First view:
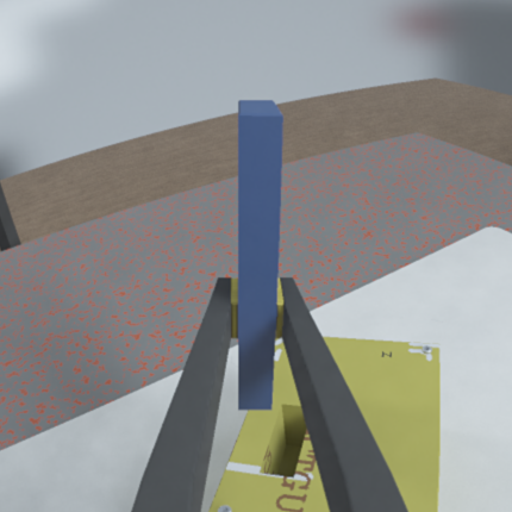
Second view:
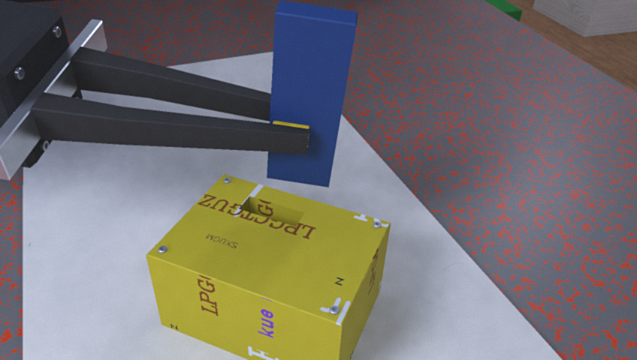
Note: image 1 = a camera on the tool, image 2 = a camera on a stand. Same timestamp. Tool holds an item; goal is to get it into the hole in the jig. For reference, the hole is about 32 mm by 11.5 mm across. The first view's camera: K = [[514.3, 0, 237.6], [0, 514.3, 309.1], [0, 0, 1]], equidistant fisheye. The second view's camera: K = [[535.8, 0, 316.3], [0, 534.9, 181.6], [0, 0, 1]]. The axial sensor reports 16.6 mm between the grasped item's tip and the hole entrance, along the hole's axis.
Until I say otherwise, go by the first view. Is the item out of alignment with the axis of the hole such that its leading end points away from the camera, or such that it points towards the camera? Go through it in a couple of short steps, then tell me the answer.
If it were straight, the item would be seen about 48° from end-on
It's seen about 52° from end-on
Its top leans 52 - 48 = 4° away from the camera, so its leading end points towards the camera
Final answer: Towards
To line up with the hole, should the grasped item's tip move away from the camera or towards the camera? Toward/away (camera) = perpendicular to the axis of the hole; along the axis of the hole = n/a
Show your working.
The first view: leading end at [253, 381], hole at [287, 438]
The second view: leading end at [299, 176], hole at [271, 210]
Let g be the gap along the axis, d the offset away from the first view's camera, and s the offset to the right in the first view
s ≈ -8.7 mm
In the first view it looks 20.4 mm out along the axis: 0.66 g + 0.75 d + 0.03 s = 20.4
In the second view it looks 14.0 mm across the axis (right is positive): 0.99 d - 0.14 s = 14.0
Solving: g = 16.6 mm, d = 12.9 mm
Final answer: Towards
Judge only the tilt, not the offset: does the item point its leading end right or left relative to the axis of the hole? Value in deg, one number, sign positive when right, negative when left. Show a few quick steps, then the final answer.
Leading end at [253, 381]
50 mm back along its center line: [256, 242]
If it were straight, that would be at [233, 250]
The difference has a component of 24.0 px right
At about 3.51 px/mm, that's 24.0 / 3.51 = 6.8 mm
Its top leans asin(6.8 / 50) = 8° that way, so its leading end points left
Final answer: -8
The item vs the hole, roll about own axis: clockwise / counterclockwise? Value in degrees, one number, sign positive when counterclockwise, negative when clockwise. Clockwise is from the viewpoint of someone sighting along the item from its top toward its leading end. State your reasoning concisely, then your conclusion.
Across its leading end, its midline runs from [239, 381] to [267, 381]
Matched to the hole, that would run from [240, 378] to [267, 383]
So it's rolled about 17° counterclockwise
Final answer: 17
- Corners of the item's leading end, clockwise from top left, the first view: [239, 356], [265, 356], [270, 410], [240, 410]
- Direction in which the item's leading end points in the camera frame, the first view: [0.00, 0.87, 0.49]
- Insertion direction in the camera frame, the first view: [0.13, 0.82, 0.56]
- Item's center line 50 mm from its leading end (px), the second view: [308, 95]
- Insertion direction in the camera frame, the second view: [-0.03, 0.79, 0.61]
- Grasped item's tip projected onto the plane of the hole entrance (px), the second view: [298, 201]
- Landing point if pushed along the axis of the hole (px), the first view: [259, 415]
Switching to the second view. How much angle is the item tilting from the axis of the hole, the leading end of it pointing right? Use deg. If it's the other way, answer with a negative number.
-4
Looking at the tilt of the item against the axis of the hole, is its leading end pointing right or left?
Left
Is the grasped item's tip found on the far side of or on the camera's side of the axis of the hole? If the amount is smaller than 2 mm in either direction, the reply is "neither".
Far side
